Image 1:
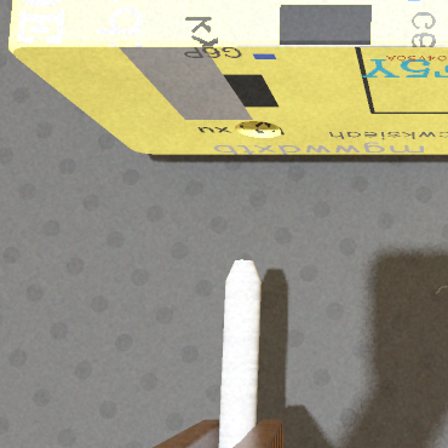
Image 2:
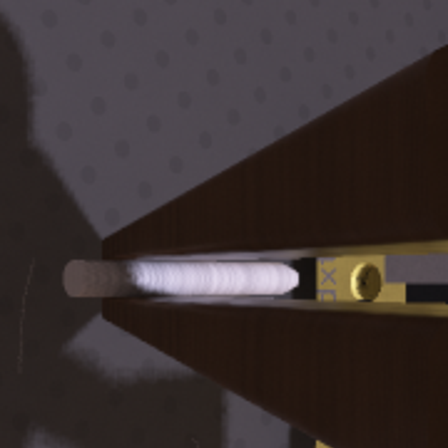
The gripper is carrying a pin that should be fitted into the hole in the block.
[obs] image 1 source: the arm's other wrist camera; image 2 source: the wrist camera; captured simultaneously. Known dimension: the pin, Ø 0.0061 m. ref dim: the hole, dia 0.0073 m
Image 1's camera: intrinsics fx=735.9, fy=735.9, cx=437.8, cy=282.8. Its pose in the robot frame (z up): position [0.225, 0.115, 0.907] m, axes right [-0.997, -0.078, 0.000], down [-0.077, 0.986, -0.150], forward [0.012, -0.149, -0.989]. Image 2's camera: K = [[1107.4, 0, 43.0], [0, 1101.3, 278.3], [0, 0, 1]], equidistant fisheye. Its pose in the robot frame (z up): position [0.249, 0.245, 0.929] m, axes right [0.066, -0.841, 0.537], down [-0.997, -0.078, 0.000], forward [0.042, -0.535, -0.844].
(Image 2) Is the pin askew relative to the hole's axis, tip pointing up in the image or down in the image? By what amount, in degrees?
0°
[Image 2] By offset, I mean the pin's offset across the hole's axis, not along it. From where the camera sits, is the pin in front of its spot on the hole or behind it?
in front
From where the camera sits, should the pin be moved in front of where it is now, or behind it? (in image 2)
behind
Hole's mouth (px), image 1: [259, 129]
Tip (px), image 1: [244, 261]
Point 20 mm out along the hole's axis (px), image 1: [254, 235]
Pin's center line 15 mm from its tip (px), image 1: [241, 346]
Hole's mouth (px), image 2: [366, 282]
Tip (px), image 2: [293, 278]
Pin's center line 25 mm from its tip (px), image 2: [193, 278]
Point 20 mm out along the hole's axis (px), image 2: [300, 282]
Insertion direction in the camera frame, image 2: [0.84, 0.00, 0.54]
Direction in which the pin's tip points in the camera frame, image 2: [0.85, 0.00, 0.53]
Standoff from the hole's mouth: 25.5 mm
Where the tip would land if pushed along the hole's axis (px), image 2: [378, 278]
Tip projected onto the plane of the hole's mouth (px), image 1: [250, 122]
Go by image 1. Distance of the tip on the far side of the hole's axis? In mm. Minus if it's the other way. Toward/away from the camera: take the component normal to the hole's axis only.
-3.2
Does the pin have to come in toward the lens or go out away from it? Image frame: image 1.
out
